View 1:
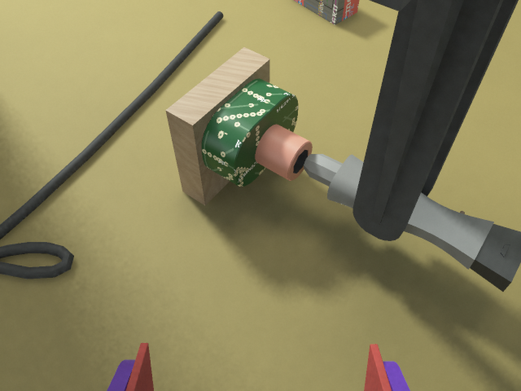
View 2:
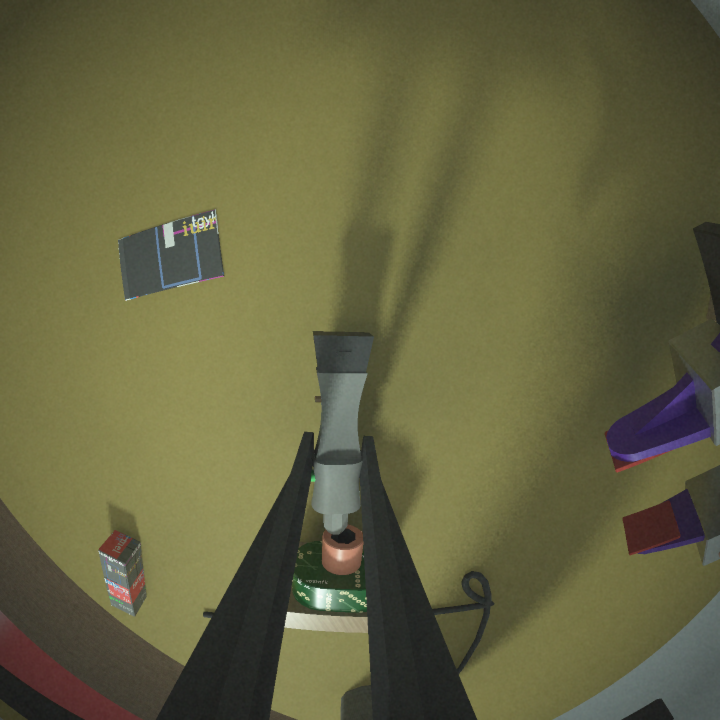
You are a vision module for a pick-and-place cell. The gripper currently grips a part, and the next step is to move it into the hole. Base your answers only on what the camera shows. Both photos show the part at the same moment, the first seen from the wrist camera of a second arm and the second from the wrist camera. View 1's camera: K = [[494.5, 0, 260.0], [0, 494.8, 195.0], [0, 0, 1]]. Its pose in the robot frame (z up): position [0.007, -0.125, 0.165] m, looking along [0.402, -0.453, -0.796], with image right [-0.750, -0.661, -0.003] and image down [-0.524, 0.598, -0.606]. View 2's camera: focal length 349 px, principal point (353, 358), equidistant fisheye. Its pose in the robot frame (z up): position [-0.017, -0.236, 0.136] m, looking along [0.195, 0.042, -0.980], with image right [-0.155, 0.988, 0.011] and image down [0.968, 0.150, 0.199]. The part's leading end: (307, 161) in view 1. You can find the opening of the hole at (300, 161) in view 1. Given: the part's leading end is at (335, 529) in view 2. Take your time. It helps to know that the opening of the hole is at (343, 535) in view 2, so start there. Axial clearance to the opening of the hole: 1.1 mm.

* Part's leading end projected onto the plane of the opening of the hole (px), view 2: (335, 531)
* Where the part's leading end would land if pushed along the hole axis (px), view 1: (305, 160)
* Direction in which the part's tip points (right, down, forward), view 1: [-0.82, -0.44, 0.37]
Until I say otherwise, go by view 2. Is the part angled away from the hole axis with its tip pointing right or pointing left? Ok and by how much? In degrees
Right, 1 deg
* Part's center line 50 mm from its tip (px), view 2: (339, 415)
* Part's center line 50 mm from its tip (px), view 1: (435, 223)
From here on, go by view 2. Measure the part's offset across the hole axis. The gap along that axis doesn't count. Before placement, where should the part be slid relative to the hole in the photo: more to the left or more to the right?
It should be slid more to the right.
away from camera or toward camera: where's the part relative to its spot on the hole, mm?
away from camera, 2.1 mm
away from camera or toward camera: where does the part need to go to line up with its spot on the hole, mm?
toward camera, 2.1 mm
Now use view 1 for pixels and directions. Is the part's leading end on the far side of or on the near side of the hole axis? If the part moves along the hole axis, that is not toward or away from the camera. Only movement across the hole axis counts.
Far side
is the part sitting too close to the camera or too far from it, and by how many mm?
too far from the camera, 3.8 mm
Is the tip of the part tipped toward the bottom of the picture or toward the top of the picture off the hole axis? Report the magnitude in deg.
Down, 2 deg
